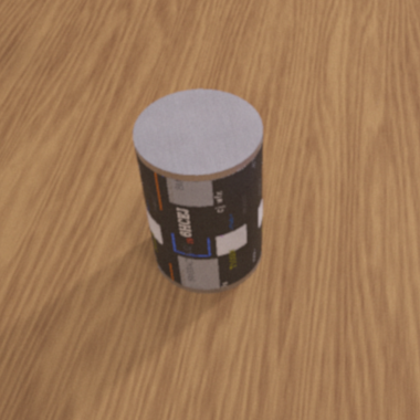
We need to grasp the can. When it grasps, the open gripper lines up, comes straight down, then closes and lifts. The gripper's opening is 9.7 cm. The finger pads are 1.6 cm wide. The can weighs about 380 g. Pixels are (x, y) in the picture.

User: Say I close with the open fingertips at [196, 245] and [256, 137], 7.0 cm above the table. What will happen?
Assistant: It's held firmly, and lifts cleanly.
